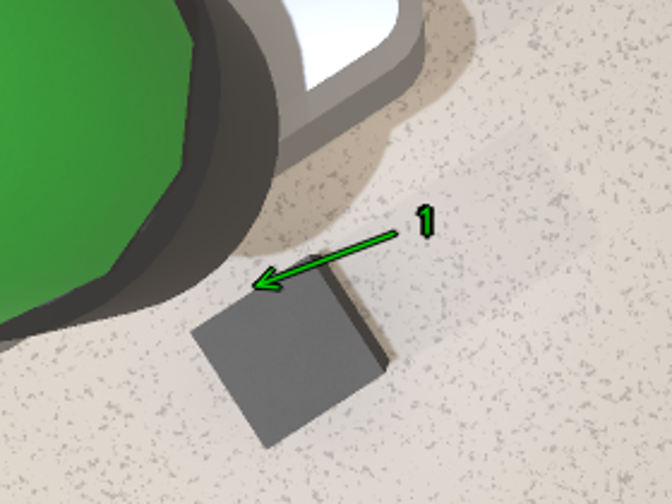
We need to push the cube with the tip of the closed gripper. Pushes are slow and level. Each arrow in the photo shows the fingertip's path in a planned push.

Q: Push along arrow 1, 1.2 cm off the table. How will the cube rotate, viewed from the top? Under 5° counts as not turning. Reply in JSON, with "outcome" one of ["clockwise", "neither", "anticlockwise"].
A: {"outcome": "anticlockwise"}

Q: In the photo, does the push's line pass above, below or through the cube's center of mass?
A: Above it

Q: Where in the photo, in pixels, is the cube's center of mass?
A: [295, 346]

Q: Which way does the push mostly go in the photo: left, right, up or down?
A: left
